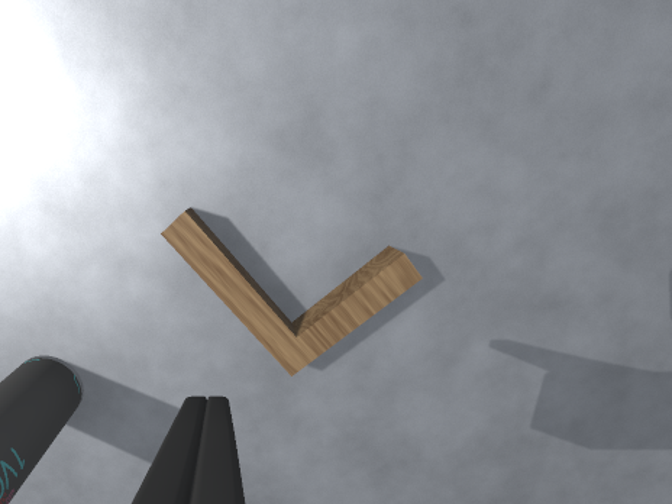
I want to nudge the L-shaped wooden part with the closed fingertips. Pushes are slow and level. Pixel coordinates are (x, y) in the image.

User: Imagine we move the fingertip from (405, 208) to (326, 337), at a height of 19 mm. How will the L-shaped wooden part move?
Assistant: It slides, and turns clockwise by about 25° (seen from above).
